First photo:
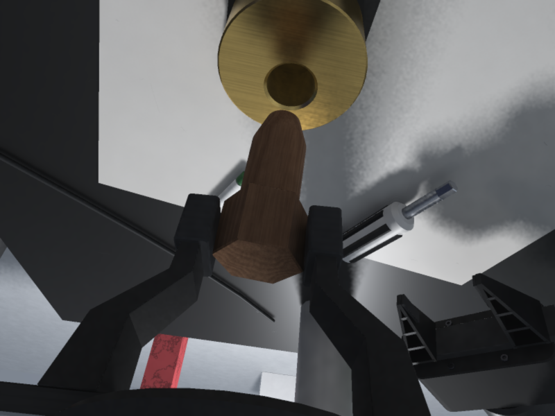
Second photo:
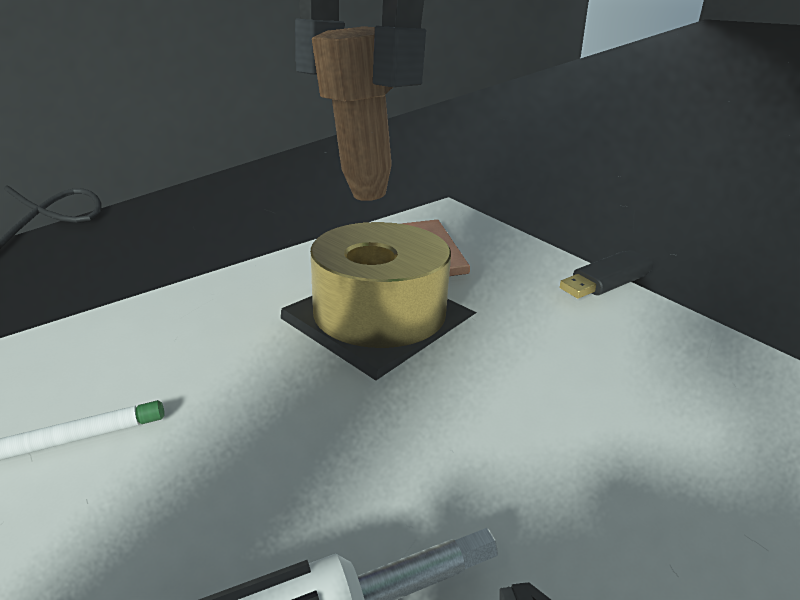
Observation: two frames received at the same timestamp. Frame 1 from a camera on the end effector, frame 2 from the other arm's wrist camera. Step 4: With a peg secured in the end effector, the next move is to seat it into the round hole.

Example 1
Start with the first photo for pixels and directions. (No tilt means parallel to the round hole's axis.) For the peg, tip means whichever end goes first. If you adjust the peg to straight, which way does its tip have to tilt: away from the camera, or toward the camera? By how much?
Away from the camera, 7.0 degrees
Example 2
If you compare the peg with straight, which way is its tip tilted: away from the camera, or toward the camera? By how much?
Toward the camera, 7.0 degrees
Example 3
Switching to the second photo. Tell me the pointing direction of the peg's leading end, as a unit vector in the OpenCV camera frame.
[0.08, 0.84, 0.54]
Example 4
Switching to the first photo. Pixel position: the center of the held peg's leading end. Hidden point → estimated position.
(283, 123)
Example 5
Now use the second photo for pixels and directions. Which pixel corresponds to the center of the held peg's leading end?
(369, 194)
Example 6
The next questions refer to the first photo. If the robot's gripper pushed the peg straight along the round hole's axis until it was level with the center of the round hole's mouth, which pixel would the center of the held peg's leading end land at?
(287, 86)
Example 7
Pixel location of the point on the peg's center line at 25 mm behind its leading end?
(273, 173)
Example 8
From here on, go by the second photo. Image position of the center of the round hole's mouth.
(370, 253)
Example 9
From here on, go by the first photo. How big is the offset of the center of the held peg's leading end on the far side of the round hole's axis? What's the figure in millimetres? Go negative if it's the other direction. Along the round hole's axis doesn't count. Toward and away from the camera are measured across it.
-0.3
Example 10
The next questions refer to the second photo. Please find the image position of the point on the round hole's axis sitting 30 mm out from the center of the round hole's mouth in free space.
(371, 184)
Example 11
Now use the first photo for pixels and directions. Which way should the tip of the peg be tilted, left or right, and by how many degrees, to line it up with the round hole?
Left, 2.7 degrees
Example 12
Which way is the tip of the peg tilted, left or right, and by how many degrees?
Right, 2.7 degrees
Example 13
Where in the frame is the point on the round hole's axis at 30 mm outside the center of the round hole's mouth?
(285, 131)
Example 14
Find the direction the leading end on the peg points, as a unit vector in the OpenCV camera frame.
[0.14, -0.81, 0.57]
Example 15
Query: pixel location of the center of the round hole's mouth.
(290, 87)
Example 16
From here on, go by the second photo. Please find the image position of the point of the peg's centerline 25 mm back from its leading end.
(362, 132)
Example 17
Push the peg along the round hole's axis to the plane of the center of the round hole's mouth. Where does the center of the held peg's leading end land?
(369, 252)
